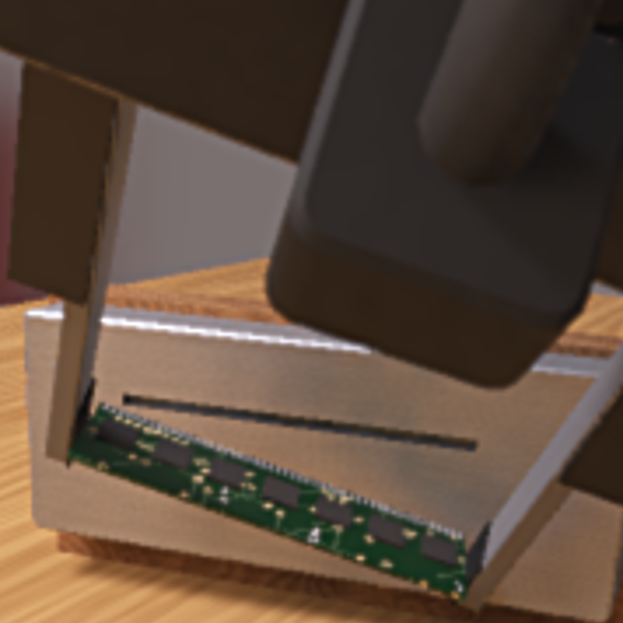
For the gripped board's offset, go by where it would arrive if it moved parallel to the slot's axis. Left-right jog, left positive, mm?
3.9 mm

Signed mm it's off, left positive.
-3.9 mm

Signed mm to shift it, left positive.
3.9 mm

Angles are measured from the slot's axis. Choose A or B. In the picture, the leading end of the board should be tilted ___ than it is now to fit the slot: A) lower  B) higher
A

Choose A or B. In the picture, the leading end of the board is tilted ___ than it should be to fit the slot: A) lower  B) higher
B

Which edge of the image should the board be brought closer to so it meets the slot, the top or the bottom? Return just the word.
top

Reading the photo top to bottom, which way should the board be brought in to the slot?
Toward the top

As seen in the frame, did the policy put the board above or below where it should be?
Below

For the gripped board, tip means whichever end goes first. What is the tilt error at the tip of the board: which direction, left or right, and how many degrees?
Left, 14.8°

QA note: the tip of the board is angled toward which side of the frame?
Left

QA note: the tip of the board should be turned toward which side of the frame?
Right

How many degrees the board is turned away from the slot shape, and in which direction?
18.8° clockwise

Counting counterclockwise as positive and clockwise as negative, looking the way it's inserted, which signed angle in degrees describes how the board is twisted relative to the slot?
-18.8°
